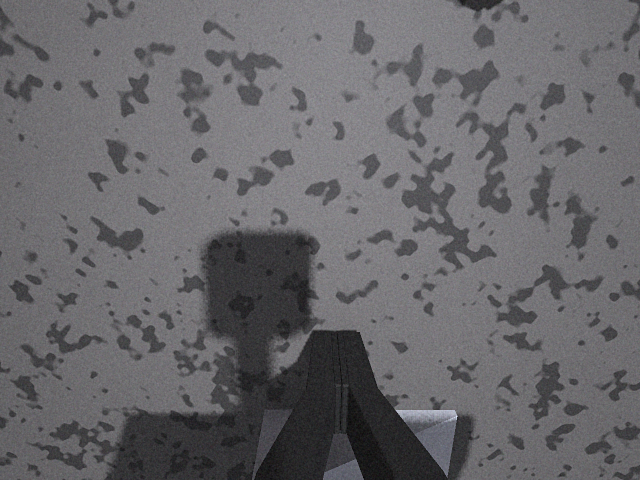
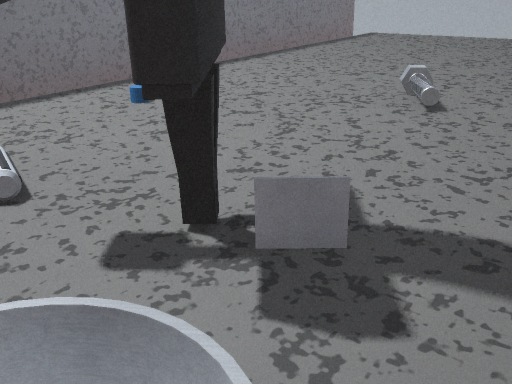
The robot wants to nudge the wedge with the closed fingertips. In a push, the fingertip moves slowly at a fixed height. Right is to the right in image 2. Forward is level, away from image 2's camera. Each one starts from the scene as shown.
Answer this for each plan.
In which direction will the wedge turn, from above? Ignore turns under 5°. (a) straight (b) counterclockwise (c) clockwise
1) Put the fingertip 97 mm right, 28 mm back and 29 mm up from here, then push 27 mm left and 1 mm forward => c
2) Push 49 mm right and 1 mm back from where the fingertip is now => a
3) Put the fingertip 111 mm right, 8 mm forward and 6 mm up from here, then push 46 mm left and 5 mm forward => b
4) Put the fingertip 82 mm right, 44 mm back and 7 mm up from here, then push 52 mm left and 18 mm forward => c
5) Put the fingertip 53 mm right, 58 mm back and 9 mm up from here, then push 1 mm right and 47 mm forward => a
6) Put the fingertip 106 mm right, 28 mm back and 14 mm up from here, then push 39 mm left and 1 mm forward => c
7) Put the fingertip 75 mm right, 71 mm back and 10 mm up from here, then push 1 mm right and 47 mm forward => b
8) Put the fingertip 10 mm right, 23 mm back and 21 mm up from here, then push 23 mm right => b
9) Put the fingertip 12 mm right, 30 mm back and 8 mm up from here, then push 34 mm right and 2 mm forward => b
